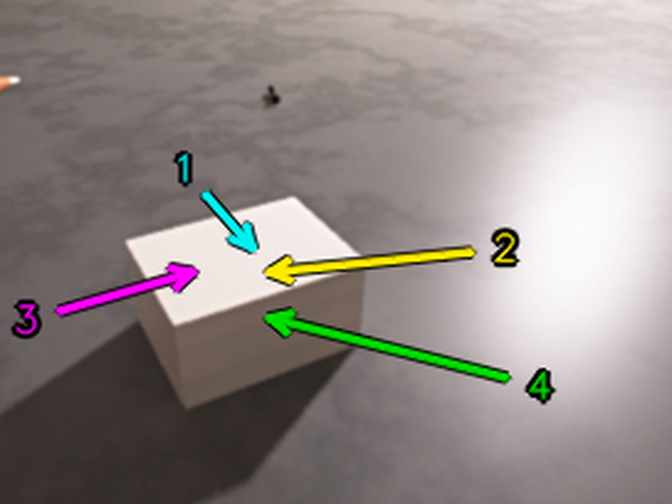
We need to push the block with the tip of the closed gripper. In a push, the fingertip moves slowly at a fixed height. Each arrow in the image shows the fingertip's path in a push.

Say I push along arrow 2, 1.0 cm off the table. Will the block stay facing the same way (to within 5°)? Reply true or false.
false
